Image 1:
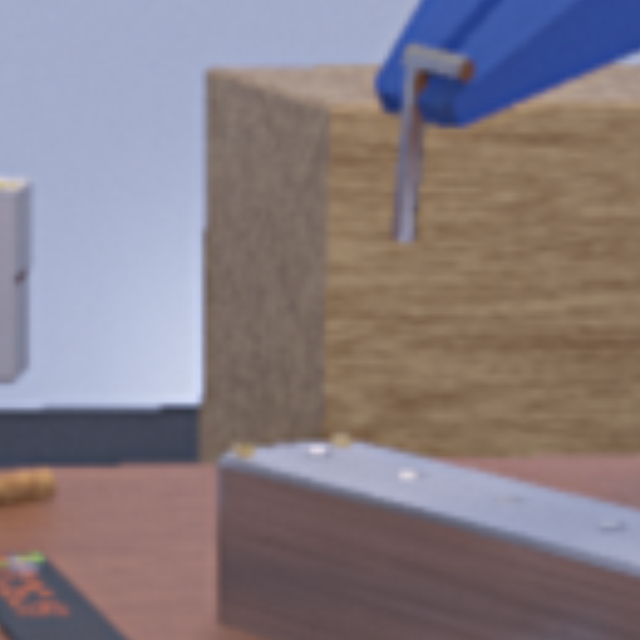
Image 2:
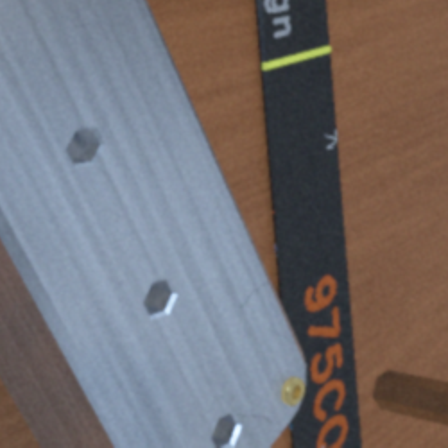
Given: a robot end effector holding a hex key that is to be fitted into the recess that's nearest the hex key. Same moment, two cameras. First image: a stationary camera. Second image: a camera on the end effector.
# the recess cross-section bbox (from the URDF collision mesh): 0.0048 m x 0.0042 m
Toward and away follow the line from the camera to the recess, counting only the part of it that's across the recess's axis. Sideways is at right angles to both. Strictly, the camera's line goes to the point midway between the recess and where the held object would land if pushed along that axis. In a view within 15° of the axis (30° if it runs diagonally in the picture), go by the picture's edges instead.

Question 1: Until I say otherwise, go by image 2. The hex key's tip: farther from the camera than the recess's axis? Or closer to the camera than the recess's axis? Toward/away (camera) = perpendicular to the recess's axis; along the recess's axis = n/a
farther
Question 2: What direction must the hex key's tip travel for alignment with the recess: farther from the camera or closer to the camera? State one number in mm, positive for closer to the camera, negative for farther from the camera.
2.7
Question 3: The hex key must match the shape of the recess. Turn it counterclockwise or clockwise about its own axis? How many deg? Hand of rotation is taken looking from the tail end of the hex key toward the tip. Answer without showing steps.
8° clockwise
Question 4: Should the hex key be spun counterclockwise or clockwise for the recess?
Clockwise
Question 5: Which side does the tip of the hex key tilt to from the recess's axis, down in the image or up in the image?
down
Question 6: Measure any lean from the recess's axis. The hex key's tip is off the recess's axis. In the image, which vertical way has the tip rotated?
Down
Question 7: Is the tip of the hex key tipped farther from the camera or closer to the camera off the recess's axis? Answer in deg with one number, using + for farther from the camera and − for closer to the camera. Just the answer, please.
6
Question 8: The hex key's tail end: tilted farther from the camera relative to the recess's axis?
no
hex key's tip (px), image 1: [402, 240]
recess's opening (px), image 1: [409, 475]
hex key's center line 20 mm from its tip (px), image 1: [413, 123]
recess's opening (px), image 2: [160, 298]
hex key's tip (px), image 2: [383, 389]
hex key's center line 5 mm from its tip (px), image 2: [415, 396]
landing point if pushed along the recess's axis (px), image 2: [170, 313]
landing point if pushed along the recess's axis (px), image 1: [397, 473]
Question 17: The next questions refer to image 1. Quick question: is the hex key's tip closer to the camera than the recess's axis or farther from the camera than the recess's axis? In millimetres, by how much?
2.2 mm farther
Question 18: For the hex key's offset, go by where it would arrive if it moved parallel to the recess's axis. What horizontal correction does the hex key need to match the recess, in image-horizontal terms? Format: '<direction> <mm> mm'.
right 2.1 mm
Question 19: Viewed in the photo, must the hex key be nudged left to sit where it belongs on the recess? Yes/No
No
